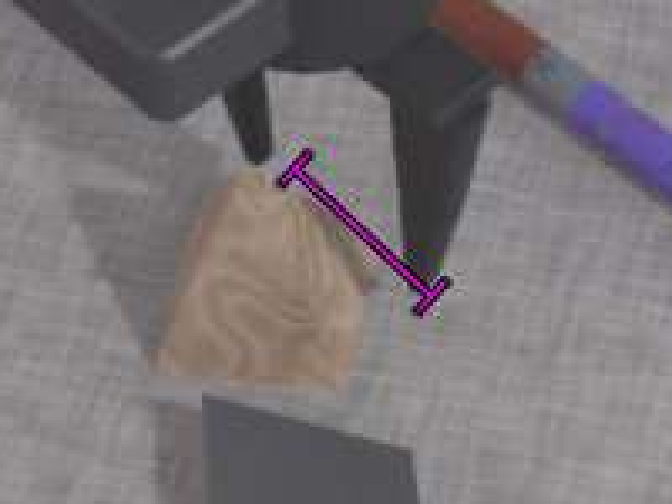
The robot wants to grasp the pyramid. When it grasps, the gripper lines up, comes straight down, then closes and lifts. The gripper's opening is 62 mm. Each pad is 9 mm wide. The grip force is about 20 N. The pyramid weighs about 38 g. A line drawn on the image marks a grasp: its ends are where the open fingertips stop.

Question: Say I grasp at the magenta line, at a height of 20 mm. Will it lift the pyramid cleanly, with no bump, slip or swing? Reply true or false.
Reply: false
